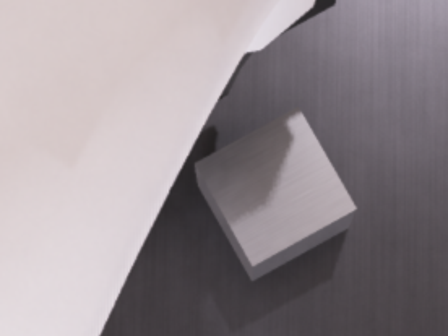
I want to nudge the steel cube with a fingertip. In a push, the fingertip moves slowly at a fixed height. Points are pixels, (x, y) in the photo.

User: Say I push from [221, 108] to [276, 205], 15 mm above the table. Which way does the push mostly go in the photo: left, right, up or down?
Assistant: down

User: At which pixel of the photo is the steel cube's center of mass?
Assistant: [274, 196]

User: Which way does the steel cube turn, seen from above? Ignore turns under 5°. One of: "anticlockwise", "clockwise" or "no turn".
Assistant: no turn
